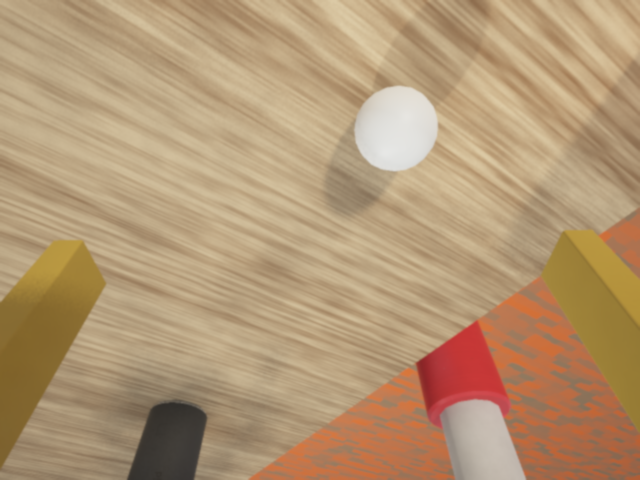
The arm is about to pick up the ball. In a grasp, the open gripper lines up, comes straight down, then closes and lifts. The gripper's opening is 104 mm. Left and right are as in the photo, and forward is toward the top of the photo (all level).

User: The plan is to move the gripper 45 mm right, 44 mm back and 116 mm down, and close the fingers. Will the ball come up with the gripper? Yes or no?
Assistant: No

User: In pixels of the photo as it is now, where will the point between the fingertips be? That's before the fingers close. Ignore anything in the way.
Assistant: [402, 170]
